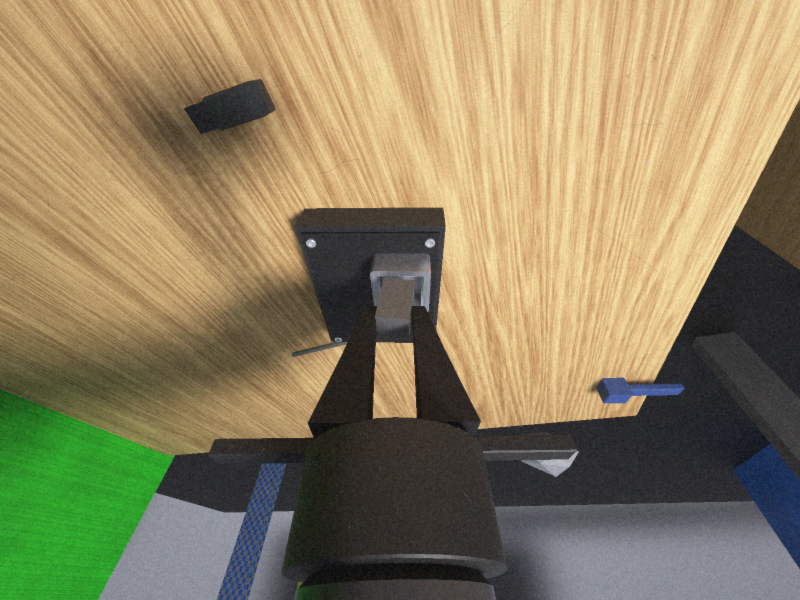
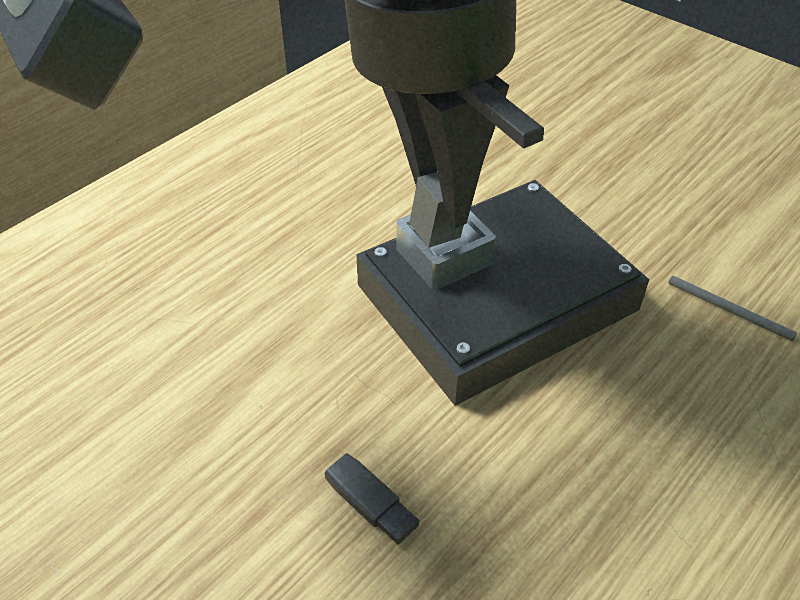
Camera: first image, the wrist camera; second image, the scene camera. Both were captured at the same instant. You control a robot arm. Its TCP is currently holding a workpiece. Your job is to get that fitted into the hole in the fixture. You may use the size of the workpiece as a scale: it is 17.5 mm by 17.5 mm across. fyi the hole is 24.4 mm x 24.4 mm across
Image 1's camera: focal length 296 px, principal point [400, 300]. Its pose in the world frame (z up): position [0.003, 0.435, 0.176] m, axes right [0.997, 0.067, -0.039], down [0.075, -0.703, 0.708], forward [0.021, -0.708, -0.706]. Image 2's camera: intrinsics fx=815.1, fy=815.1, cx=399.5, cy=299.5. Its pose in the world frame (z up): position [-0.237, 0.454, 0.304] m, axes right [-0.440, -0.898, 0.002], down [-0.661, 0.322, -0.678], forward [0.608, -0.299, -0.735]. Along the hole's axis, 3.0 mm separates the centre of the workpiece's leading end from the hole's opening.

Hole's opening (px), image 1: [401, 293]
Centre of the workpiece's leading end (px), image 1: [399, 288]
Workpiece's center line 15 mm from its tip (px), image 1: [395, 309]
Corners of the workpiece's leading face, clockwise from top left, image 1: [383, 277], [414, 280], [413, 299], [385, 297]
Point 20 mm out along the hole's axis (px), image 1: [399, 318]
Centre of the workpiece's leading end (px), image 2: [434, 230]
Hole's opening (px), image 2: [445, 229]
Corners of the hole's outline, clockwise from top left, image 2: [409, 223], [452, 205], [481, 235], [438, 254]
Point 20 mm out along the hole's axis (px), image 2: [447, 196]
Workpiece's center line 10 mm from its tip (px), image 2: [438, 214]
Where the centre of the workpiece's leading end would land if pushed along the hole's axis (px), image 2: [434, 235]
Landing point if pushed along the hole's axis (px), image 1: [399, 285]
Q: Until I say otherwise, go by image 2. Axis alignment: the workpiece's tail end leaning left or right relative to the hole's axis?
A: Right
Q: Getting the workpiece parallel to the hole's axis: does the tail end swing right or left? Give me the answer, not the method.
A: Left
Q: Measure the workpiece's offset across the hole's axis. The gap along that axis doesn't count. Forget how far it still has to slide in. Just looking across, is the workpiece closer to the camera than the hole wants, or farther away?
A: closer
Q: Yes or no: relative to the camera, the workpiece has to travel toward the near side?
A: No
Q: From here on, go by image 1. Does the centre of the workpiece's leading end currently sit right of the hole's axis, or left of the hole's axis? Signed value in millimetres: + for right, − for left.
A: -1.2
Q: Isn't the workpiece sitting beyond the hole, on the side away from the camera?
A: No
